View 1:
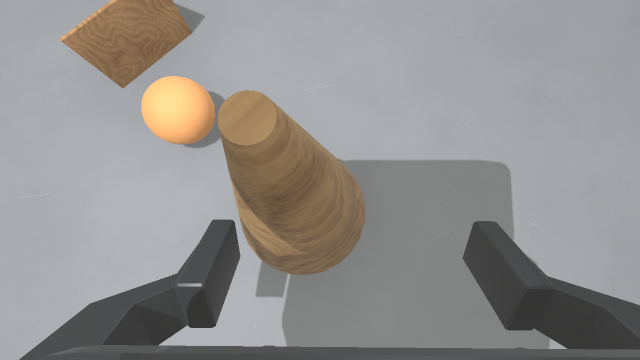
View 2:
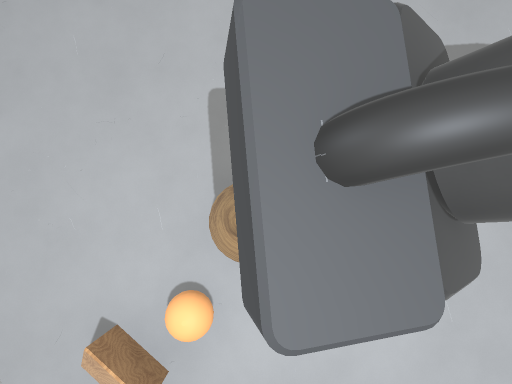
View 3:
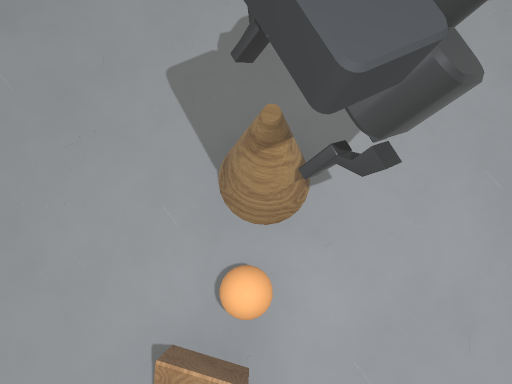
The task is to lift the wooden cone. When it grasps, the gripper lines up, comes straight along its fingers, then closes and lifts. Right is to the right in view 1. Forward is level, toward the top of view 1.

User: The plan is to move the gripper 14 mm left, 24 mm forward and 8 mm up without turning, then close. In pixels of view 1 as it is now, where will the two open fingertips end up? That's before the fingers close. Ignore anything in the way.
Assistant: (192, 159) and (428, 160)

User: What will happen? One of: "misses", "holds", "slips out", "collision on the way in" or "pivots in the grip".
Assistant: holds
